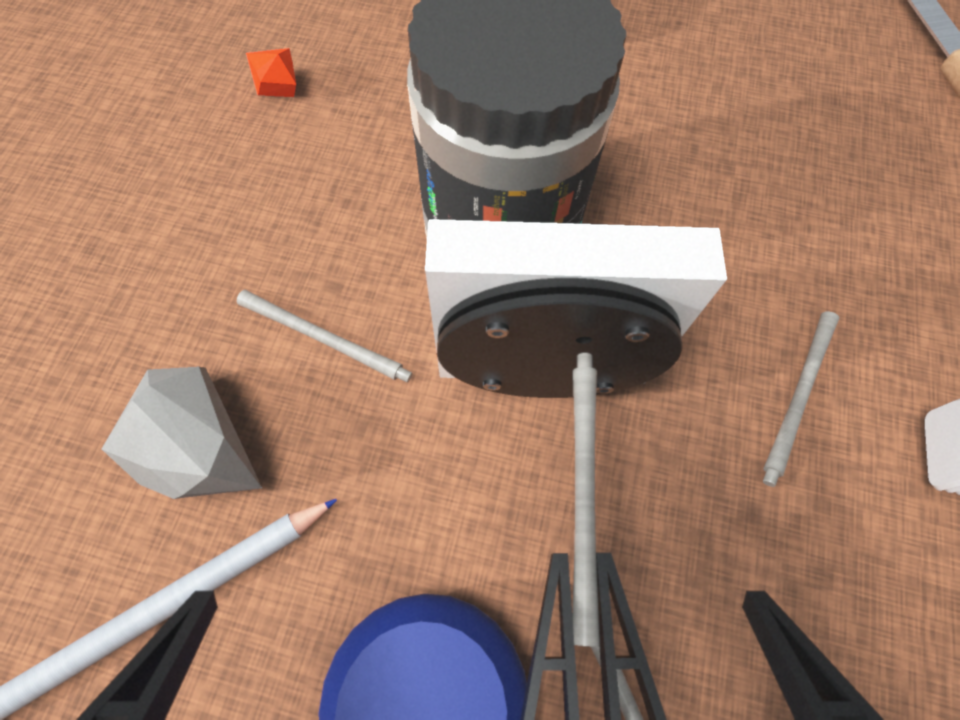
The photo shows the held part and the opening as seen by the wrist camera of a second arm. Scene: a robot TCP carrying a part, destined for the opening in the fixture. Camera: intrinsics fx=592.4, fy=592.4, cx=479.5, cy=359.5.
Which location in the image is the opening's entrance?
(584, 340)
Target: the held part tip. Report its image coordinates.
(584, 355)
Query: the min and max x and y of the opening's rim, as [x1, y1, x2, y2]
[575, 336, 592, 343]
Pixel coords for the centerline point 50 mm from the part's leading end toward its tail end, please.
(585, 546)
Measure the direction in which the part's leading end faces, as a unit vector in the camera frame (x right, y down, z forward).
[0.07, -0.91, 0.40]
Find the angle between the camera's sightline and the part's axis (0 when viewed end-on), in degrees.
66°
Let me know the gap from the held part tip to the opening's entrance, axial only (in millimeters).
5 mm
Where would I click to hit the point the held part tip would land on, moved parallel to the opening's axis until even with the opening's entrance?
(584, 340)
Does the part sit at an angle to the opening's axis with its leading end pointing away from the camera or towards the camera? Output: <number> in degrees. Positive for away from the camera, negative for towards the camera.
+2
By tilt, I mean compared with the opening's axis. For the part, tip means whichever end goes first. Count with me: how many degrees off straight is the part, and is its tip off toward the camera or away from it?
2 degrees, away from the camera.
